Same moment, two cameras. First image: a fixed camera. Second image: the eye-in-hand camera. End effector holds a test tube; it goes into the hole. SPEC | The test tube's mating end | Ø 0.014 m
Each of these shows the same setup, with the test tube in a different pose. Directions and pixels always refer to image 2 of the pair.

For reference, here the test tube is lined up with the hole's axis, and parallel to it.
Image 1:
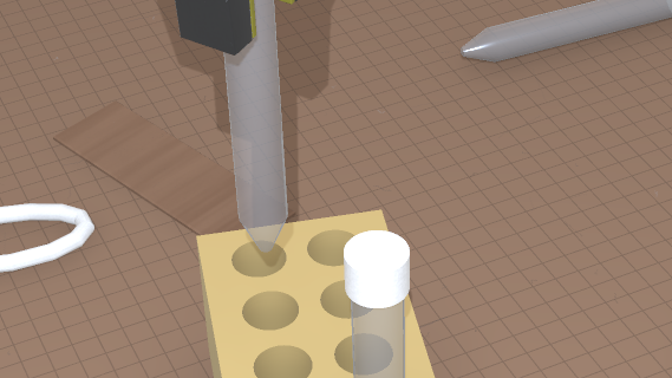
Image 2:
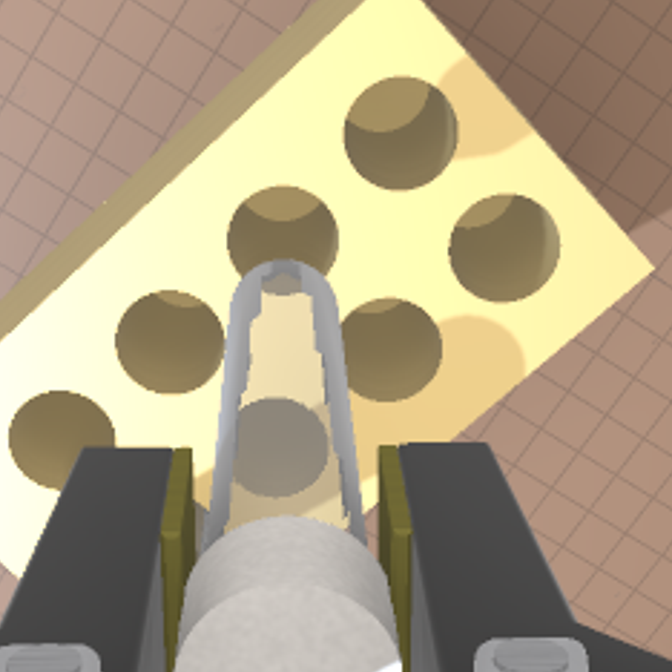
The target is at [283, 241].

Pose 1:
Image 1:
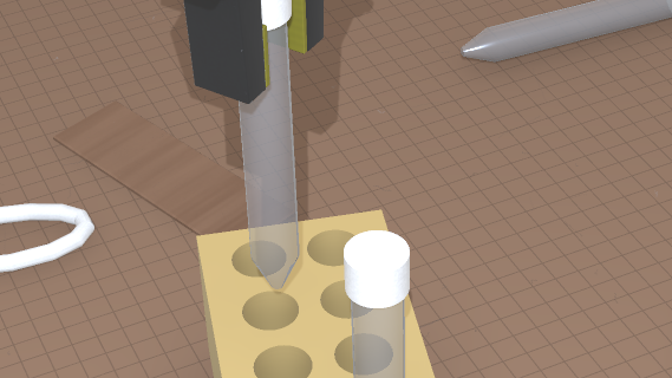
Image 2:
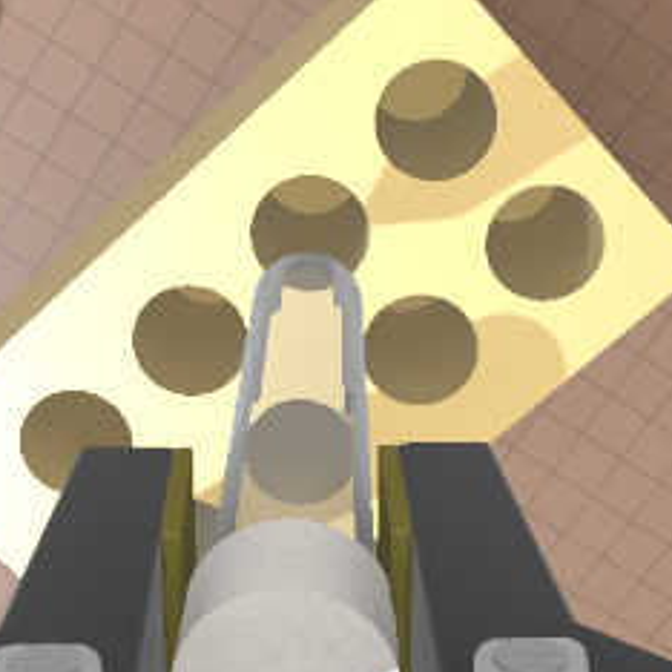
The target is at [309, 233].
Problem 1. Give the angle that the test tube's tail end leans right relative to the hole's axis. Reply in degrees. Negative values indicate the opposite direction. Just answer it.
-1
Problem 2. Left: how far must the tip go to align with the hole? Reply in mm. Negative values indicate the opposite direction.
0.0
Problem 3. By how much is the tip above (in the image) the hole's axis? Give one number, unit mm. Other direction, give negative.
-3.2
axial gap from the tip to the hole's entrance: 11.7 mm

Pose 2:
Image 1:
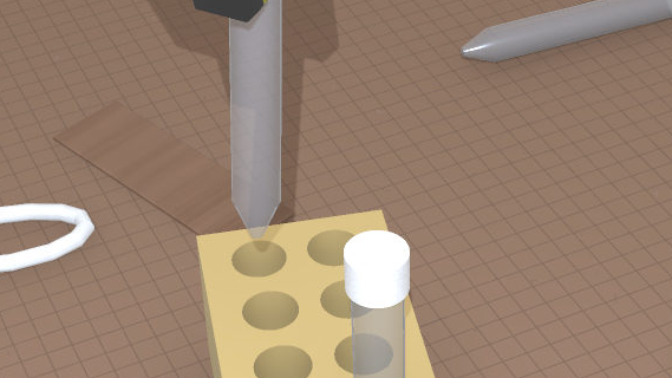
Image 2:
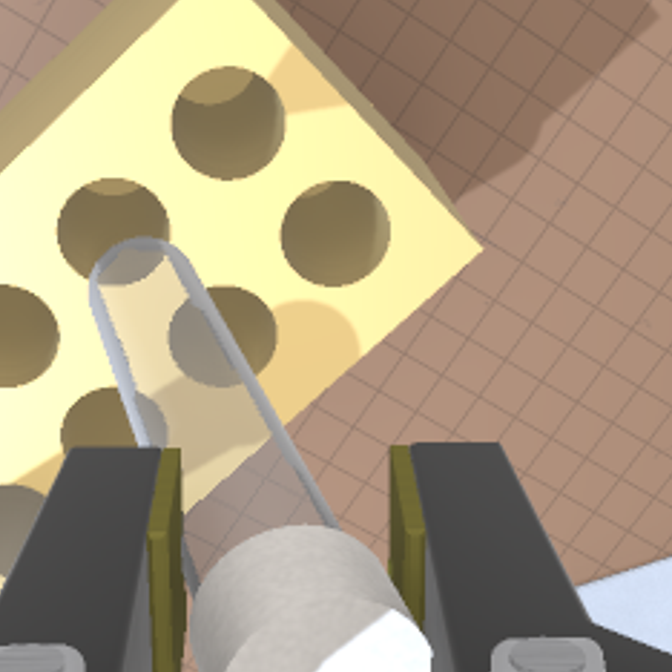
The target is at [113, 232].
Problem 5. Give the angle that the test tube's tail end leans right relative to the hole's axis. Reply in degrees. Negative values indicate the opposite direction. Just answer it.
7
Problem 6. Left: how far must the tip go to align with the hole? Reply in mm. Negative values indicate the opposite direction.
2.0
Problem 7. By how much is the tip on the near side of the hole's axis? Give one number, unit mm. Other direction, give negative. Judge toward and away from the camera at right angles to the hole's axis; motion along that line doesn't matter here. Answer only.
4.4
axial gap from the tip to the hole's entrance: 26.1 mm

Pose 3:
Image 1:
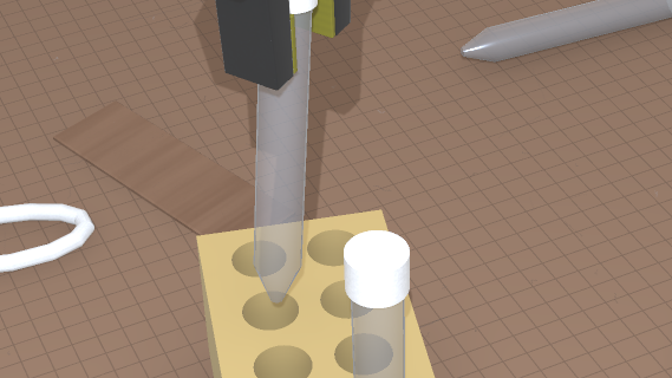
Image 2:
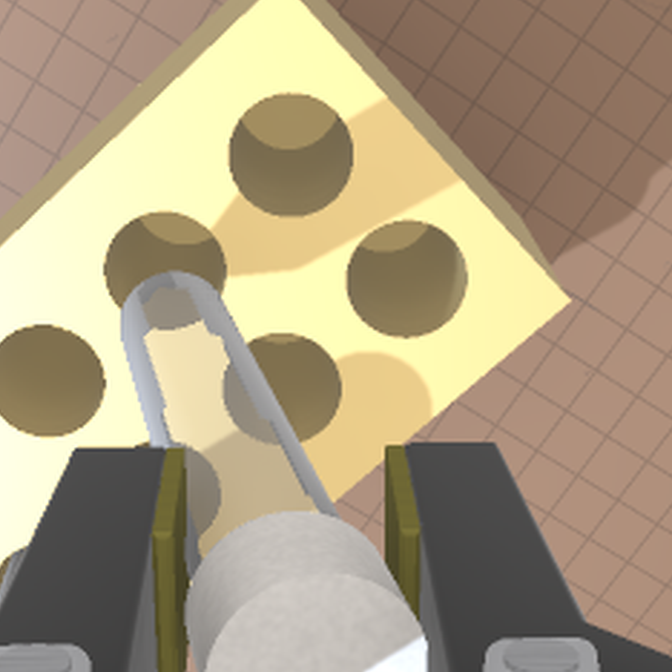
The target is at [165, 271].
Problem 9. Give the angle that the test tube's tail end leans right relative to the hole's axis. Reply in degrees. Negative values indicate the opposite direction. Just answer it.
9
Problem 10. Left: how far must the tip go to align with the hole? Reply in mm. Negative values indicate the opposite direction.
0.7
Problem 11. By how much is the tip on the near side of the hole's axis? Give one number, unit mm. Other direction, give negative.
-2.3
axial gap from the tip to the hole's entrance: 5.5 mm

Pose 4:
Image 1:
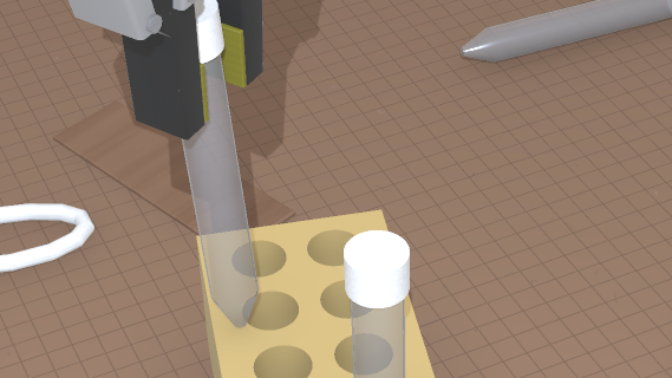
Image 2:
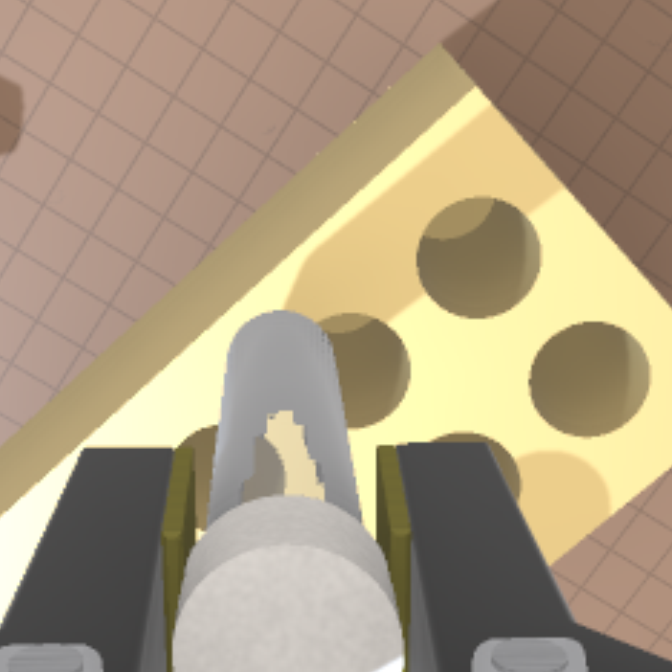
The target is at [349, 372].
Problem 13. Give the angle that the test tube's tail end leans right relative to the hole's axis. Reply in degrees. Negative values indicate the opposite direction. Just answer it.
1
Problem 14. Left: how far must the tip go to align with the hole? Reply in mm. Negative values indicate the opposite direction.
-9.2
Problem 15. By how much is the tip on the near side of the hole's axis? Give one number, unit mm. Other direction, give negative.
5.0
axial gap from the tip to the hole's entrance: 0.3 mm
